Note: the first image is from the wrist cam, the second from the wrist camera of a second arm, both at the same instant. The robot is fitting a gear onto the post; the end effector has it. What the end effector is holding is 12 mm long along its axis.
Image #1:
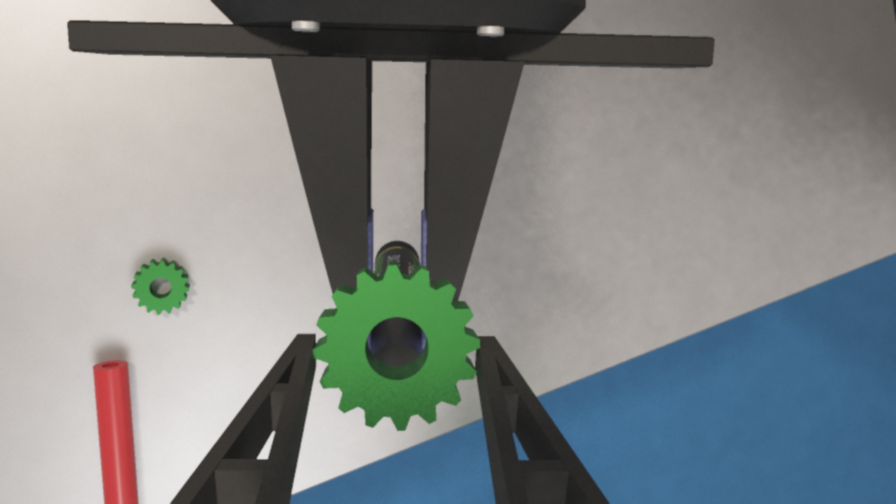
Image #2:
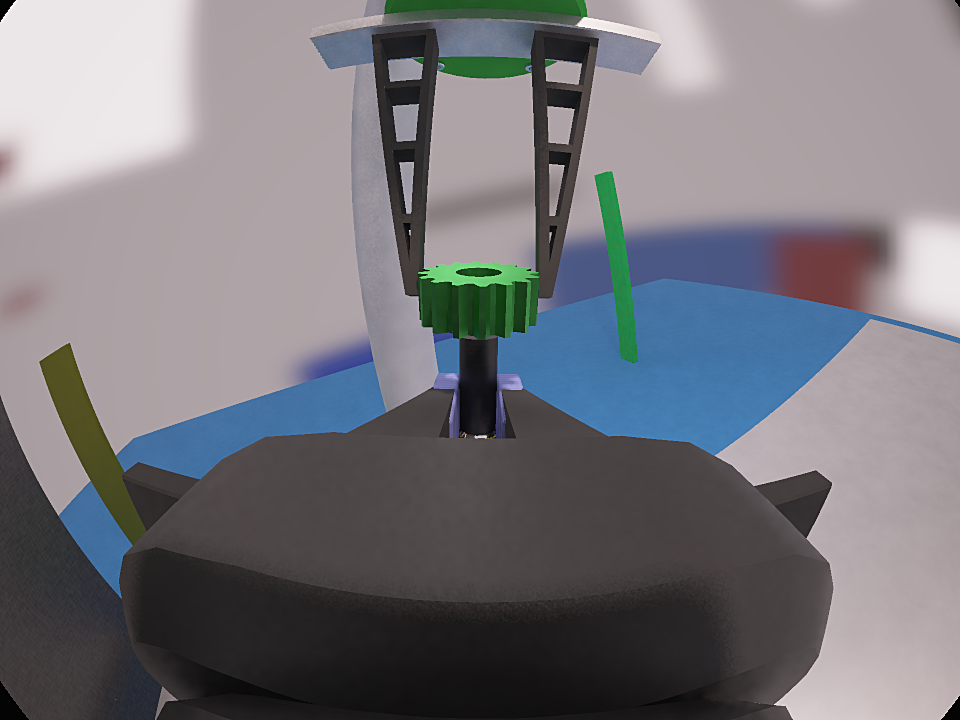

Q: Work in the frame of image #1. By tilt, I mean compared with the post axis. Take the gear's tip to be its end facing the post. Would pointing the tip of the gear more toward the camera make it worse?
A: No
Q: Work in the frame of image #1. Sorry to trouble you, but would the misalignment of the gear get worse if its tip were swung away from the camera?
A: Yes
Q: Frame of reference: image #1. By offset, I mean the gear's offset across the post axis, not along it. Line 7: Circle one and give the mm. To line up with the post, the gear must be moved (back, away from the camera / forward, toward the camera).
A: Back, away from the camera, 8.9 mm
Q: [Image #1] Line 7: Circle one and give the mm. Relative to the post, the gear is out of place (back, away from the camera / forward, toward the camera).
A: Forward, toward the camera, 8.9 mm
